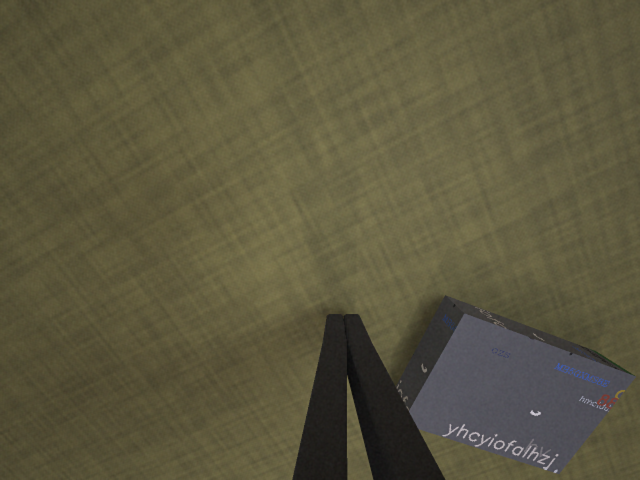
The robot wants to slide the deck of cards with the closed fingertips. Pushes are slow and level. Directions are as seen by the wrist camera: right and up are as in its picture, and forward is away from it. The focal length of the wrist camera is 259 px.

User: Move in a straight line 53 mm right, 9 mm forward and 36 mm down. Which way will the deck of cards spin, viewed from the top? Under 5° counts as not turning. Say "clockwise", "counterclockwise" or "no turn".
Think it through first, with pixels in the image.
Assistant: The push goes from (342, 330) to (453, 400).
In the image, it goes mostly right.
The center of mass is at (502, 386).
The push's line passes below the center of mass.
Pushing right, below the center of mass, turns it counterclockwise.
Answer: counterclockwise

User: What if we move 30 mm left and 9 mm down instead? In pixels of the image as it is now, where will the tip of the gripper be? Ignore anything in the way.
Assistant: (274, 351)

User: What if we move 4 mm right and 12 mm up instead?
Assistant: (351, 303)
